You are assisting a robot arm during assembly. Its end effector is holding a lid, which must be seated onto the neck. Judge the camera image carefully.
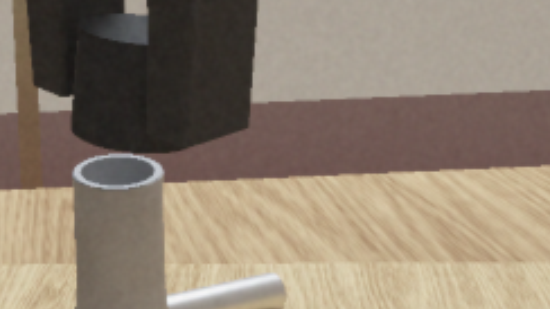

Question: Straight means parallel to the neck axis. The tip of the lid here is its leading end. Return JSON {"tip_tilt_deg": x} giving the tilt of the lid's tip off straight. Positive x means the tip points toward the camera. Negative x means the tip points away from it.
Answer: {"tip_tilt_deg": 4}
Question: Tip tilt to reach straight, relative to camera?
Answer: 4° away from the camera.
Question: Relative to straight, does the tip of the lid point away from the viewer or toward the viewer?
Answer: toward
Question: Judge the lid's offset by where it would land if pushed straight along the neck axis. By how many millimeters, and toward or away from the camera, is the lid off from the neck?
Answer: 15 mm toward the camera.
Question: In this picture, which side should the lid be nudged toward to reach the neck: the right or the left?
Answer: It should be nudged toward the left.
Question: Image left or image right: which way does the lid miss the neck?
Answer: Image right
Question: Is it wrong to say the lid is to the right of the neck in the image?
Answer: No
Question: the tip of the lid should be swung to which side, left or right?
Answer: right
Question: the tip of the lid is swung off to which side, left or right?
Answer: left
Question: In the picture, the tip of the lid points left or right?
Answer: left
